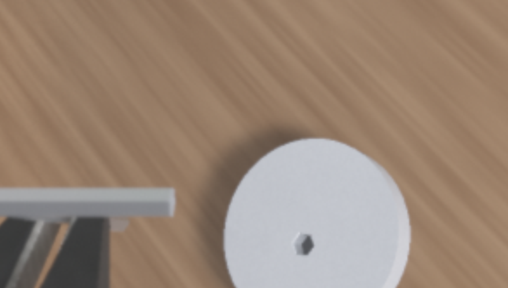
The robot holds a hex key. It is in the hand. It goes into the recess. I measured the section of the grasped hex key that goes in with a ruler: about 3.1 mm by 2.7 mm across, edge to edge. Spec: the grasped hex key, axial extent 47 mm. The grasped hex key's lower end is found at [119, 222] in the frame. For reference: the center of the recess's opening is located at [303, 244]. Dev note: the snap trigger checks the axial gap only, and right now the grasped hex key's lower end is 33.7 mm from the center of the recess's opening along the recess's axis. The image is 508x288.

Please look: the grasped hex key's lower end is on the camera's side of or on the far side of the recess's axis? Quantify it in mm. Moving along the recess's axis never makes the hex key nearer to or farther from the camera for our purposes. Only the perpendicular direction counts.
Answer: Far side, 15.0 mm

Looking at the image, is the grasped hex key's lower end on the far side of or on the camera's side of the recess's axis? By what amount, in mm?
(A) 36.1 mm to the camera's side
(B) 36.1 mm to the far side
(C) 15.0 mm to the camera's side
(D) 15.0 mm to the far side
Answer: D

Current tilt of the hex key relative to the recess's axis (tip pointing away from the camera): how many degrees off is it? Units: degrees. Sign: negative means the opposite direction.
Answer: +21

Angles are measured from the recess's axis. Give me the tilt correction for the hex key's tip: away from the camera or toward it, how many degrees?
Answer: Toward the camera, 21°

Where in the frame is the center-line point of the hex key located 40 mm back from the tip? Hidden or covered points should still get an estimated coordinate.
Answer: [30, 205]

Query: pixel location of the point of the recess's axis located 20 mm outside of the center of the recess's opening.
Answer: [253, 233]

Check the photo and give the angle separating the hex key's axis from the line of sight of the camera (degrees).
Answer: 14 degrees

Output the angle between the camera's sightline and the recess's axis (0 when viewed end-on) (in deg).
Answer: 23 degrees

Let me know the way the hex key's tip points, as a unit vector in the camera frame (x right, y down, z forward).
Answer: [0.00, 0.26, 0.97]

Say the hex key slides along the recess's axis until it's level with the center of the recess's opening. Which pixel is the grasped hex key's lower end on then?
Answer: [225, 242]
